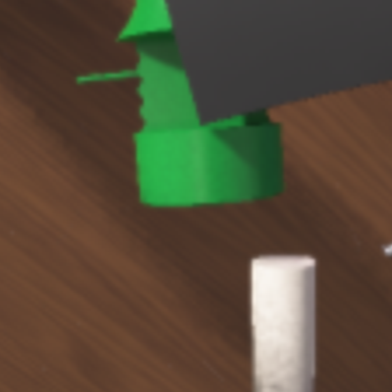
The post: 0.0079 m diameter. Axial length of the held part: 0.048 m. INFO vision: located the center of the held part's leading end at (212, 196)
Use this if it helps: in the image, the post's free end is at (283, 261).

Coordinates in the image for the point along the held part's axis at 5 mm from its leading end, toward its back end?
(210, 156)
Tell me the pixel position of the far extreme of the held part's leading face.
(215, 188)
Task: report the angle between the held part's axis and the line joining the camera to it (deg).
83.3
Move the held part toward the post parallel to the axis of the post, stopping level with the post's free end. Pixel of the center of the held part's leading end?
(214, 259)
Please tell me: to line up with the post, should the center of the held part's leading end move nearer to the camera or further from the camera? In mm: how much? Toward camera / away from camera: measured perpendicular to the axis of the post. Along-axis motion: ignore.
2 mm nearer
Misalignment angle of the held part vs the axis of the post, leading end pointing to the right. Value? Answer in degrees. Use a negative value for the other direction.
2.7
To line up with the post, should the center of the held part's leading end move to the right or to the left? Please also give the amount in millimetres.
9 mm right
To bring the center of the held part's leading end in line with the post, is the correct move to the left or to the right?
right
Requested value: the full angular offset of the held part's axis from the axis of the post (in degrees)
2.7
